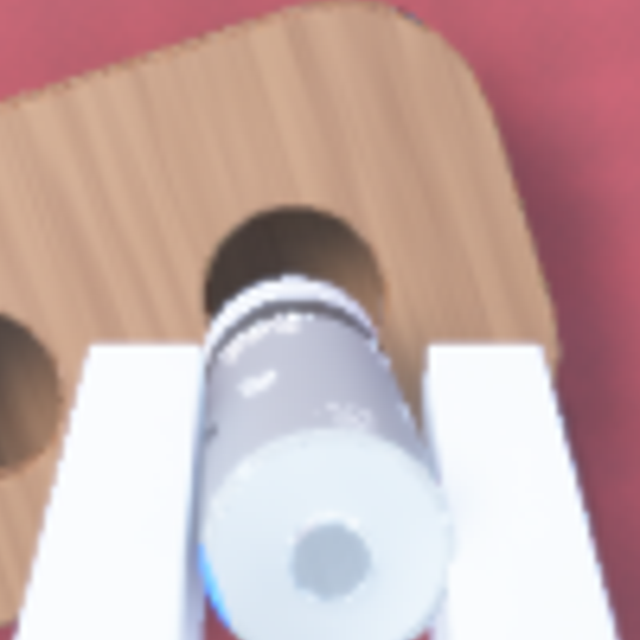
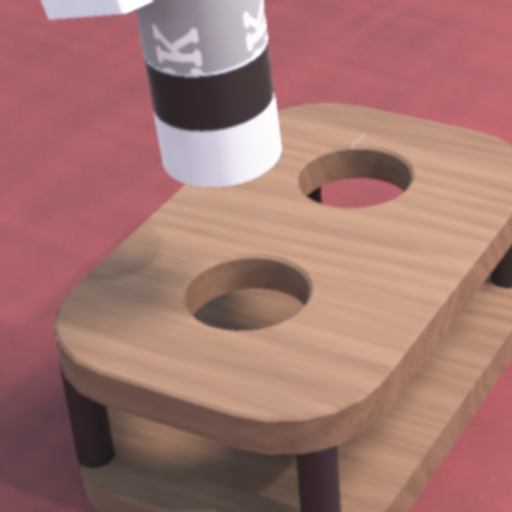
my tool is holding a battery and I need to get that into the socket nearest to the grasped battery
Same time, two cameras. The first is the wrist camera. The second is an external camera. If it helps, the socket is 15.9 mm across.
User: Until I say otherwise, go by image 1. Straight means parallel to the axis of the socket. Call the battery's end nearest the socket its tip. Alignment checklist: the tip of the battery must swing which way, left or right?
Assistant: right
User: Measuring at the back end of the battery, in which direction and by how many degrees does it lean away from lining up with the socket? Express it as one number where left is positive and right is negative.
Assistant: -3°
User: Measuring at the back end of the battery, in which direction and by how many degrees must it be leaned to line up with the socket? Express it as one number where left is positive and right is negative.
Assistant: +3°
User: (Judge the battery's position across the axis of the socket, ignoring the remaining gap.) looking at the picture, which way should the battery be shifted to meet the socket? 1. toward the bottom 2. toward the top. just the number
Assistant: 2
